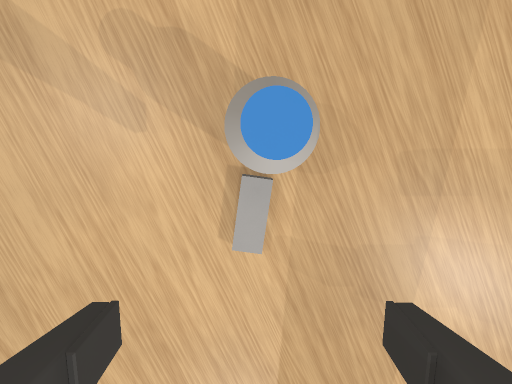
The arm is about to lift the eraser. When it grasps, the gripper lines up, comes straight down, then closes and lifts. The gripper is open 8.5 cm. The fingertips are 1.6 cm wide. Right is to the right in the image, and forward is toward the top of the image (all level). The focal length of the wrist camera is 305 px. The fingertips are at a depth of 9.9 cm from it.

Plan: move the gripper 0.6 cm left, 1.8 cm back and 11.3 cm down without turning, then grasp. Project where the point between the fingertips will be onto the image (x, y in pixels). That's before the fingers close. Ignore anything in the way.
(244, 250)

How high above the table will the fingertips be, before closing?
0.9 cm

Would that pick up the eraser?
Yes.

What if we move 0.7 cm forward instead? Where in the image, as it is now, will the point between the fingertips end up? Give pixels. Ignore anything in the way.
(252, 303)

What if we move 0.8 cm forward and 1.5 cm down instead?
(252, 278)

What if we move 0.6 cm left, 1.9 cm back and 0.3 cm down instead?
(236, 366)

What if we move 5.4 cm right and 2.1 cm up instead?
(460, 368)

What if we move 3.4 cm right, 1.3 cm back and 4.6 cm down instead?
(323, 291)

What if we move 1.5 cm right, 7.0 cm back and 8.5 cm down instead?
(276, 343)
